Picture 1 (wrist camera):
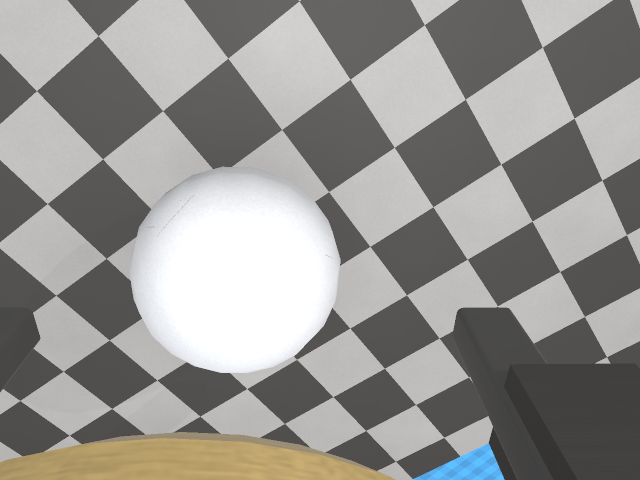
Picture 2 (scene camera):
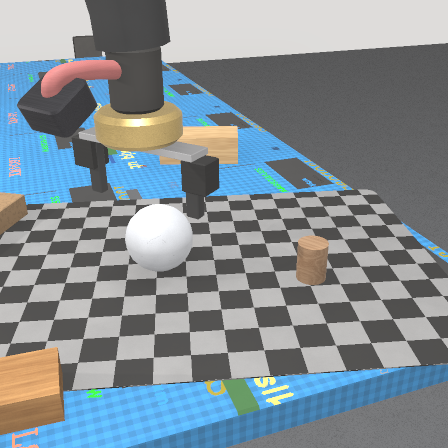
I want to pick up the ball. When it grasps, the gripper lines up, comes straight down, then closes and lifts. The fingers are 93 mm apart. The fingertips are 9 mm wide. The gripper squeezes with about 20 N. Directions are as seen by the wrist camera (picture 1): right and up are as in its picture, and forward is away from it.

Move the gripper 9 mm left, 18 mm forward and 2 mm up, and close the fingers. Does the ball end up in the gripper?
No.
